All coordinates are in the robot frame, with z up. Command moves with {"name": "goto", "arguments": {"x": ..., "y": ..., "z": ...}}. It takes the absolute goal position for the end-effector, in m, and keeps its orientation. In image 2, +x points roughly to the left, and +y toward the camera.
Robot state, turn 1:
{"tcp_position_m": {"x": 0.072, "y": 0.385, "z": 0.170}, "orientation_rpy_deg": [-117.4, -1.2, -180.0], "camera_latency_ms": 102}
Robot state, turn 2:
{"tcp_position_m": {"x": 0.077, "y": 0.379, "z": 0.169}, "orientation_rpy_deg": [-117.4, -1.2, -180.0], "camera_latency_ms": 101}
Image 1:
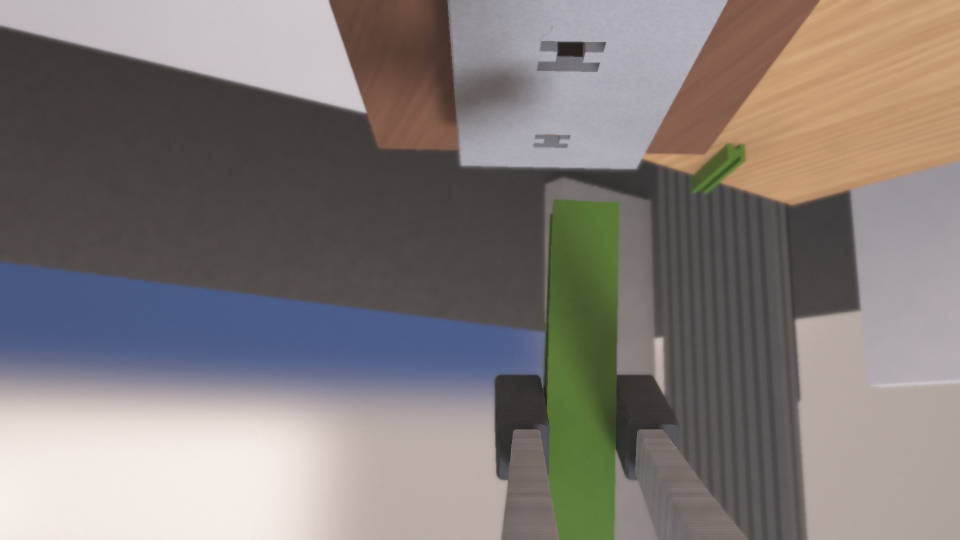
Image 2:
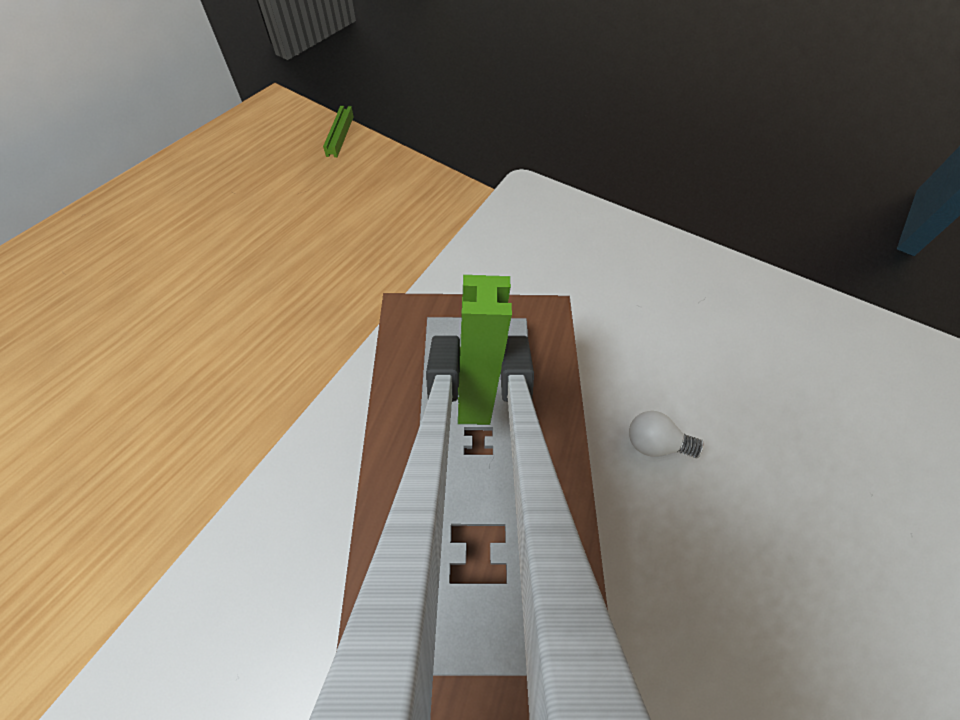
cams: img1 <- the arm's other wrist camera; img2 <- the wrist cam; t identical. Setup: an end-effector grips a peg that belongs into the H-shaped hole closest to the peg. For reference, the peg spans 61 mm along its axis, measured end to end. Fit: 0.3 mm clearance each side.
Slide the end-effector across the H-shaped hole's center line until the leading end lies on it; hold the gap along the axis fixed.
{"name": "goto", "arguments": {"x": 0.075, "y": 0.378, "z": 0.169}}
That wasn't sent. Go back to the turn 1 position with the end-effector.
{"name": "goto", "arguments": {"x": 0.072, "y": 0.385, "z": 0.170}}
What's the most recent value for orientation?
[-117.4, -1.2, -180.0]
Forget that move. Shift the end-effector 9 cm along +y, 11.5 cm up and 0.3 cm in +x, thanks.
{"name": "goto", "arguments": {"x": 0.080, "y": 0.469, "z": 0.284}}
